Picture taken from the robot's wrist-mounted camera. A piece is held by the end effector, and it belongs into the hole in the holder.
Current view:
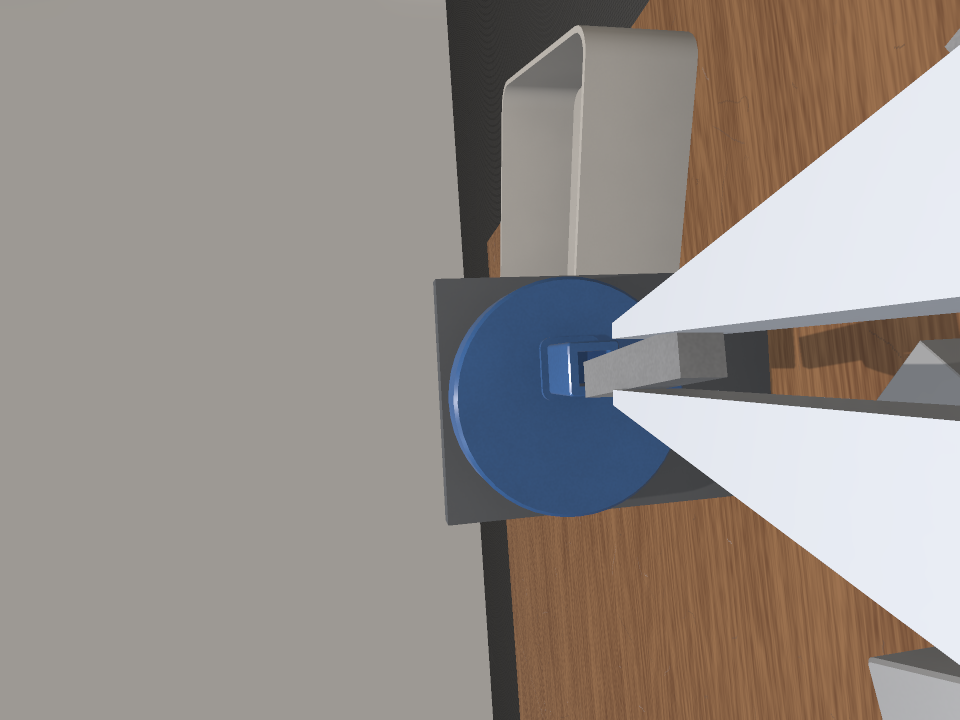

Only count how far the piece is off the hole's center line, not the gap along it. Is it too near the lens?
Yes

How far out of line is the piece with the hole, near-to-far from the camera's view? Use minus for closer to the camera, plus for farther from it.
-1 mm

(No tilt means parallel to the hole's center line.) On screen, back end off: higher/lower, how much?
Higher, 7°

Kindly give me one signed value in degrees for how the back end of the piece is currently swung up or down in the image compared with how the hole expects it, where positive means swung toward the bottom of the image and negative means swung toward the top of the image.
-7°

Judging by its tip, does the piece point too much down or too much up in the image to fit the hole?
down

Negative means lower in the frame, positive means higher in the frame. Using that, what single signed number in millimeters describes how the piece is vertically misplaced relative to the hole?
-3 mm

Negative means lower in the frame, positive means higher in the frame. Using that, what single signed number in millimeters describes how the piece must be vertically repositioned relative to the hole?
+3 mm
